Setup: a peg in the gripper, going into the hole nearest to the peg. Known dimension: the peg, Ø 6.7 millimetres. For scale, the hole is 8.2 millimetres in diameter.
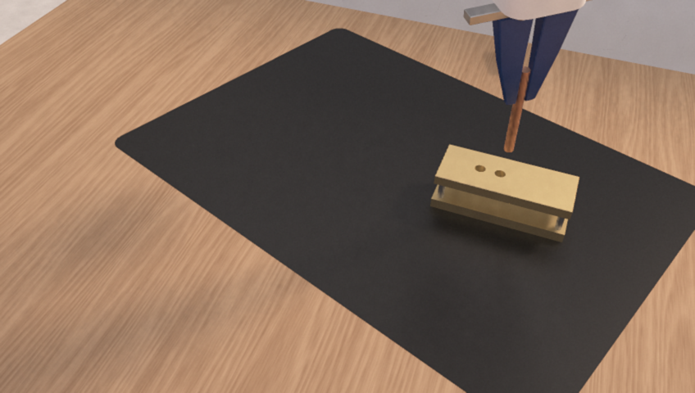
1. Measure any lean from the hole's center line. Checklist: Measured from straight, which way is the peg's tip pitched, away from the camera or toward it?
The tip is pitched 7° away from the camera.

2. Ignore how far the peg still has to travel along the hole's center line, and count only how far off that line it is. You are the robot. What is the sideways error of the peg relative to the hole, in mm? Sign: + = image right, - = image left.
+2 mm

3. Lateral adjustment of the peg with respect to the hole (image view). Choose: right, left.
Left

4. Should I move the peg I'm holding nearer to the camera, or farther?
I should move it farther.

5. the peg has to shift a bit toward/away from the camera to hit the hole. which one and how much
away, 2 mm
